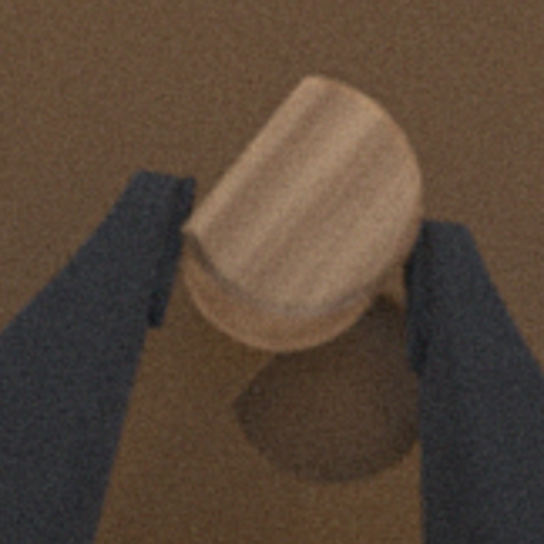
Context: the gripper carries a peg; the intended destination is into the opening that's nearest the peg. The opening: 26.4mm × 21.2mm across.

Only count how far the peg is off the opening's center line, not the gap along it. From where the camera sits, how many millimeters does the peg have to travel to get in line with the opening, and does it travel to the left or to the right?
7 mm, to the right

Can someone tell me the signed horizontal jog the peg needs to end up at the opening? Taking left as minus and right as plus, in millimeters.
+7 mm

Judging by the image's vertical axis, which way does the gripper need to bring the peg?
Down

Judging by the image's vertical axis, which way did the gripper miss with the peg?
Up

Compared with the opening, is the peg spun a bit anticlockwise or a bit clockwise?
anticlockwise

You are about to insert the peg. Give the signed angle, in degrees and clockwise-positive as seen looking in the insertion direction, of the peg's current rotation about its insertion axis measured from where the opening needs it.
-2.2°

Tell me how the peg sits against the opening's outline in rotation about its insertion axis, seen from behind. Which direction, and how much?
Counterclockwise, 2.2 degrees

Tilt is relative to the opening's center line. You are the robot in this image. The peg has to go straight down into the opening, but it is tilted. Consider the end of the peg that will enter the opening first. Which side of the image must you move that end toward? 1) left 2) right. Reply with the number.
2
